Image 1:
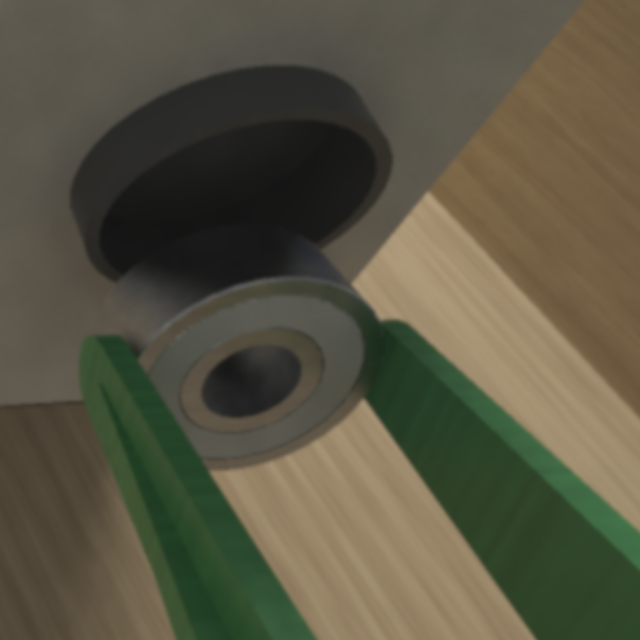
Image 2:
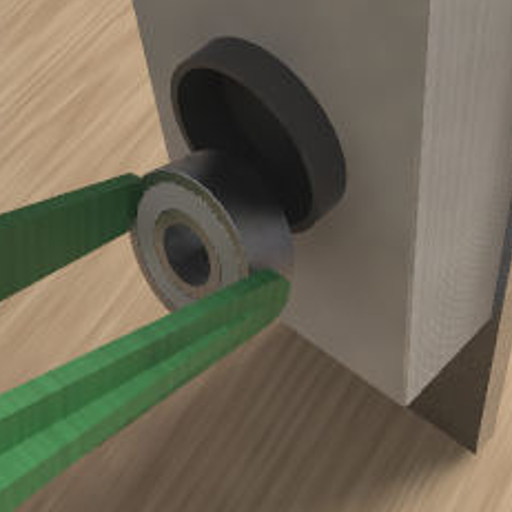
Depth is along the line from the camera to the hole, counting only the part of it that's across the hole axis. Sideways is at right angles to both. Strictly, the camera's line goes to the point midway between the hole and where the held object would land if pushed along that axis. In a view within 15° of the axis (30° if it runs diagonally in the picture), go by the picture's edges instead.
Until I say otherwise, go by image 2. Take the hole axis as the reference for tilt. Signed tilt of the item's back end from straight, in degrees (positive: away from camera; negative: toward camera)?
-14°
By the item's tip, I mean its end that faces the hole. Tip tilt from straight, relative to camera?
14° away from the camera.
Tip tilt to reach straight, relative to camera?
14° toward the camera.
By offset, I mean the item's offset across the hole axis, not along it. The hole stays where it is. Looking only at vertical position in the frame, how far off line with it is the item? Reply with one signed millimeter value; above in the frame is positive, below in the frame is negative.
-11.0 mm
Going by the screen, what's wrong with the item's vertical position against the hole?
It's low
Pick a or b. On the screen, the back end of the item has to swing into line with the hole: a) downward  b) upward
a
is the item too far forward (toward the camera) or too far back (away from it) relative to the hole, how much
too far back, 13.7 mm
